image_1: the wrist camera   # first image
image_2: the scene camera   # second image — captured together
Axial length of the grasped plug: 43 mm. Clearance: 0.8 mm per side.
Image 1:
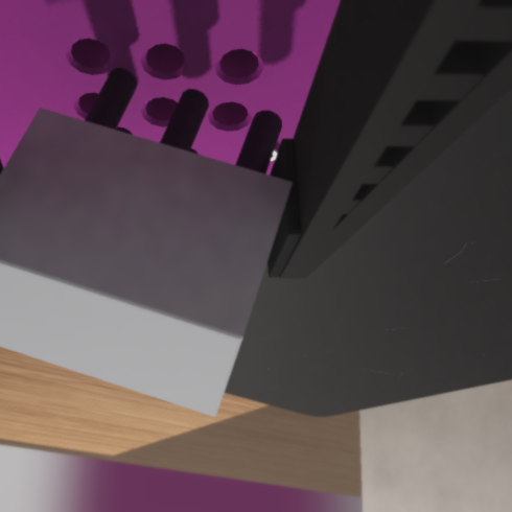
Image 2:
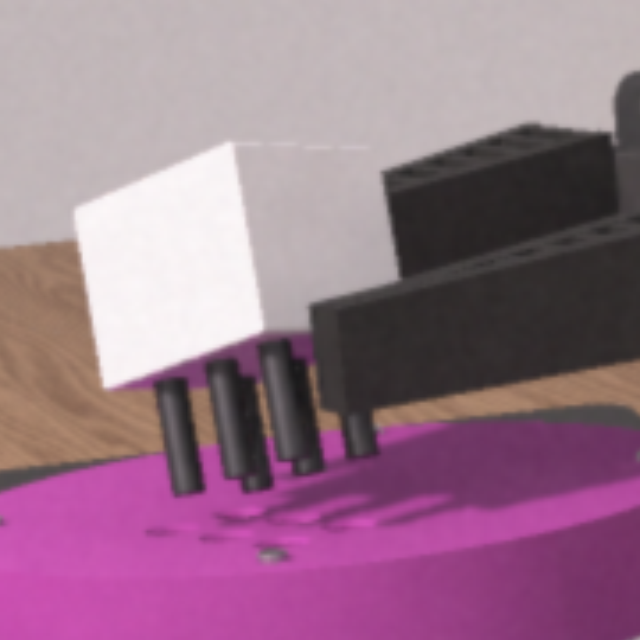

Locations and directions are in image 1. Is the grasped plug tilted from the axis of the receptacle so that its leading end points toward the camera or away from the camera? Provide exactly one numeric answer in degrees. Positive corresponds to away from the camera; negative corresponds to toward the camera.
+9
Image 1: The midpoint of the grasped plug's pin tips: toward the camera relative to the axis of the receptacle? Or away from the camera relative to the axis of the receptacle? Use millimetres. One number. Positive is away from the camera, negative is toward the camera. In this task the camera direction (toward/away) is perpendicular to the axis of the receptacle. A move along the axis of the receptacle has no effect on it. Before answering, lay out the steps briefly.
Image 1: leading end at [191, 130], receptacle at [163, 88]
Image 2: leading end at [275, 475], receptacle at [260, 527]
Let g be the gap along the axis, d the offset away from image 1's camera, and s the offset to the right in image 1
s ≈ 5.0 mm
In image 1 it looks 6.0 mm out along the axis: 0.76 g + 0.65 d - 0.02 s = 6.0
In image 2 it looks 7.1 mm out along the axis: 0.98 g - 0.12 d - 0.14 s = 7.1
Solving: g = 8.0 mm, d = 0.1 mm
So: +0.1
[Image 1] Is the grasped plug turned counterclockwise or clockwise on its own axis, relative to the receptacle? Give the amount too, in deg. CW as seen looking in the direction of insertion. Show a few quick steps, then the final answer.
Across its leading end, its midline runs from [113, 108] to [269, 153]
Matched to the receptacle, that would run from [113, 108] to [269, 153]
So it's rolled about 0°
So: 0°
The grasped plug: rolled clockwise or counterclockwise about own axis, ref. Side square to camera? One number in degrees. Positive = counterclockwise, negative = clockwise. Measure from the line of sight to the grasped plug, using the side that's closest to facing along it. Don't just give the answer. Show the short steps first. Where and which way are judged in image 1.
Across its leading end, its midline runs from [113, 108] to [269, 153]
Square to the camera, that would run from [115, 94] to [264, 165]
So it's rolled about 12° counterclockwise
So: +12
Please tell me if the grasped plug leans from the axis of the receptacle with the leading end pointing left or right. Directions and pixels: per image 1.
Right
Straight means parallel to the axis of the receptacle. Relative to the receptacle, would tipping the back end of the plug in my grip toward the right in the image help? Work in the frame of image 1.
Yes
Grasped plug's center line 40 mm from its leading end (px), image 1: [106, 326]
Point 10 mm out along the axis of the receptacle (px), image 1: [160, 138]
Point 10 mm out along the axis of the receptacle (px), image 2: [251, 458]
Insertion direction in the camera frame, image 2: [0.06, 0.97, 0.25]
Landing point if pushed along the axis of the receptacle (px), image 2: [282, 530]
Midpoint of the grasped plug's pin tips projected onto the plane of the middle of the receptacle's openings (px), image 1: [193, 91]
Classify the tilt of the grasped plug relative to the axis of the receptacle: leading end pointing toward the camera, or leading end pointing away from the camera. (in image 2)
Toward
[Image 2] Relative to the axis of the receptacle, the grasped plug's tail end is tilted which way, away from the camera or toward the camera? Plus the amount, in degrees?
Away, 18°
